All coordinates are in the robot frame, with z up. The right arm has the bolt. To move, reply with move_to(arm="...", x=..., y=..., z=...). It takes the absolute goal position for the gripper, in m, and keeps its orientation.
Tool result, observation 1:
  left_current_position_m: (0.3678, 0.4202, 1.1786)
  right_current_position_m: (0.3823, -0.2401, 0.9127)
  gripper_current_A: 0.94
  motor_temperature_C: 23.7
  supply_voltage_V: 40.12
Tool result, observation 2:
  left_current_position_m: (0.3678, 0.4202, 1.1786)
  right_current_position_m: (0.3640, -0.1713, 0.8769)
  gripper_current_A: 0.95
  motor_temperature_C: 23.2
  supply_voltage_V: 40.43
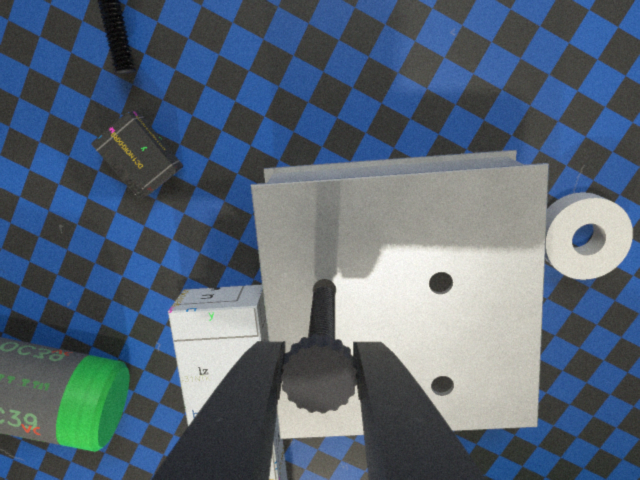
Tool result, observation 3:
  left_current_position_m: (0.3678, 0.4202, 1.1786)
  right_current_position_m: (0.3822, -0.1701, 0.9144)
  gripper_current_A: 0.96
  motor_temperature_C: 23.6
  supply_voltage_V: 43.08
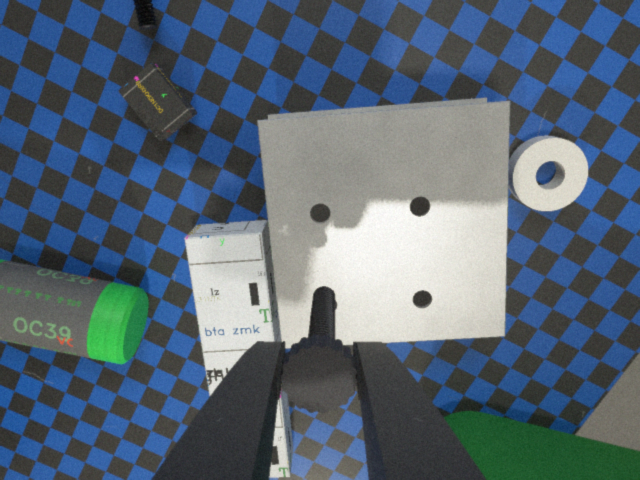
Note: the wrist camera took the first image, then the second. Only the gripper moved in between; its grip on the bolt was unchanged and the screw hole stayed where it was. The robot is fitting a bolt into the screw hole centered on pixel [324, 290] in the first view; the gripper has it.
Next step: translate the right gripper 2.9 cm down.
move_to(arm="right", x=0.3822, y=-0.1701, z=0.8854)
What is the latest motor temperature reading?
23.6 C
